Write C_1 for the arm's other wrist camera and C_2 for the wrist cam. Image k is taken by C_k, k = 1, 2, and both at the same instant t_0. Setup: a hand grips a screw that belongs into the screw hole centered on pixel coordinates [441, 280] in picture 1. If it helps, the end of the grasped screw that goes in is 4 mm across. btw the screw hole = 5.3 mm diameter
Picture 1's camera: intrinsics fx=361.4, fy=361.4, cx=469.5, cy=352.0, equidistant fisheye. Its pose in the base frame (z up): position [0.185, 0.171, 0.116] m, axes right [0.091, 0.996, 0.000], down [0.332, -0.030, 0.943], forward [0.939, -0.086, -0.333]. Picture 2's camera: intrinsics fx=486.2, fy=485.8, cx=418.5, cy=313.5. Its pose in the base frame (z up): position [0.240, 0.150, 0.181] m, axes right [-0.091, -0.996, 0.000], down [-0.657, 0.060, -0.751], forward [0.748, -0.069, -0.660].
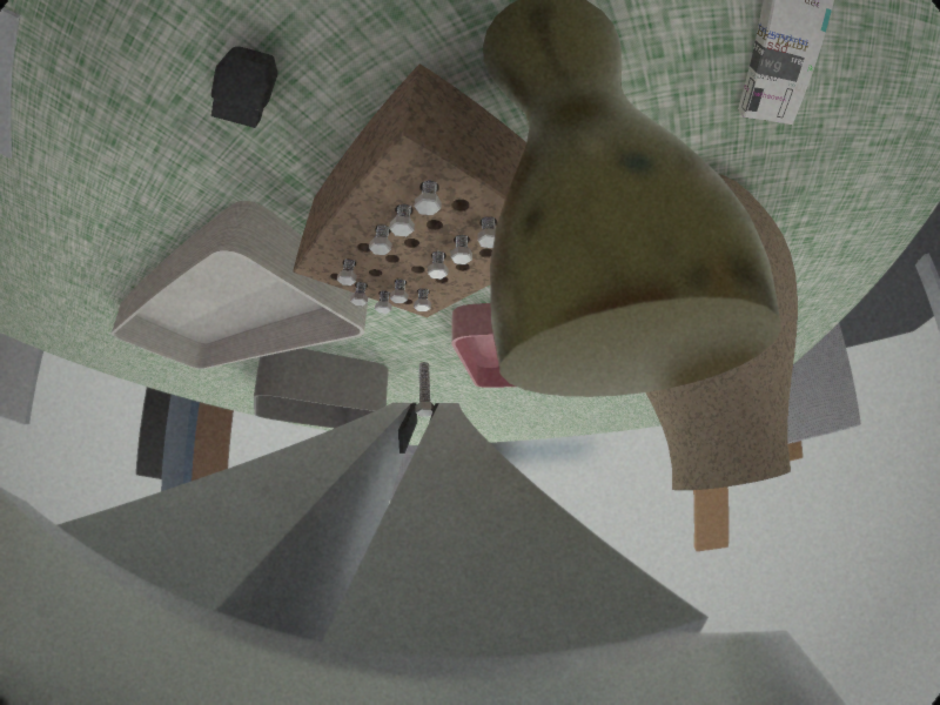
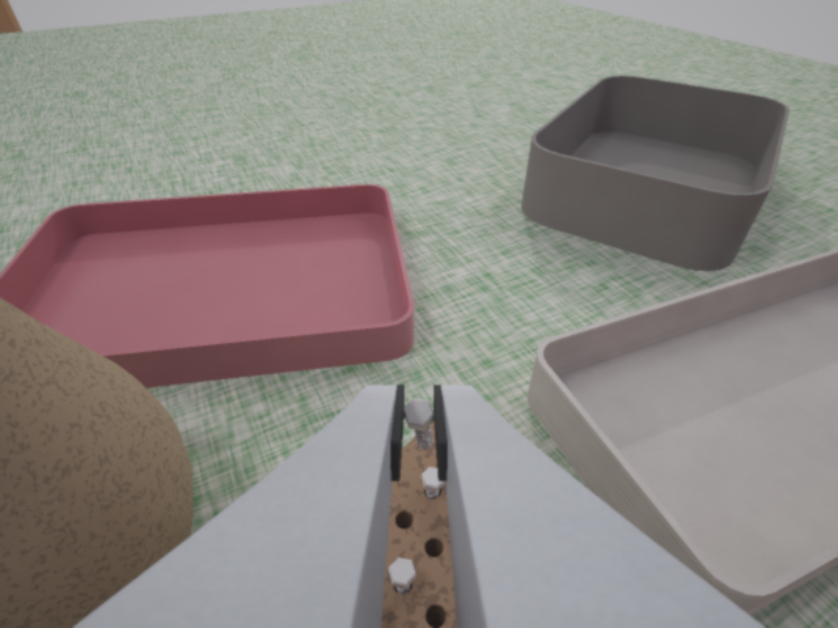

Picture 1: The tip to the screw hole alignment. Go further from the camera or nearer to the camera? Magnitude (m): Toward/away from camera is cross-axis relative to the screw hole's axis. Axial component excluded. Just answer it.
nearer, 0.0042 m

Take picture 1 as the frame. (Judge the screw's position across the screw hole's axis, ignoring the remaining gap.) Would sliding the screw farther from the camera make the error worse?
Yes

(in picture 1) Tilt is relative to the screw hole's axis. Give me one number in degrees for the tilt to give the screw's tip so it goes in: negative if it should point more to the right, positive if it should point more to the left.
-3°

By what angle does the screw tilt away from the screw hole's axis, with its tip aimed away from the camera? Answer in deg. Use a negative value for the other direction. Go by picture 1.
15

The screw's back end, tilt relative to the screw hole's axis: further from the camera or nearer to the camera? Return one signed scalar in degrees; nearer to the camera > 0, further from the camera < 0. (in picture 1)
15

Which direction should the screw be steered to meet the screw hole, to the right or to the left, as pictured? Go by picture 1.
It should be steered to the right.

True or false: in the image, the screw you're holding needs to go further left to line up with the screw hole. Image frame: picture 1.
False

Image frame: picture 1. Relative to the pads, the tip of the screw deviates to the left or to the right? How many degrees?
left, 5°
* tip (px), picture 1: (424, 364)
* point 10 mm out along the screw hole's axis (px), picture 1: (441, 302)
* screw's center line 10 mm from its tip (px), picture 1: (424, 388)
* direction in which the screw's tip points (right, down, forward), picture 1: [-0.08, -0.82, 0.56]
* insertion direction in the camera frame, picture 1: [0.00, -0.94, 0.33]
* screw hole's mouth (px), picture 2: (404, 519)
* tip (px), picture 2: (425, 442)
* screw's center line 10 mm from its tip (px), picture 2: (421, 428)
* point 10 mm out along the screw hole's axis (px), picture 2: (403, 503)
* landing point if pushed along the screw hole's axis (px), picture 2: (424, 508)
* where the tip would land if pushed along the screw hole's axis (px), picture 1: (428, 284)
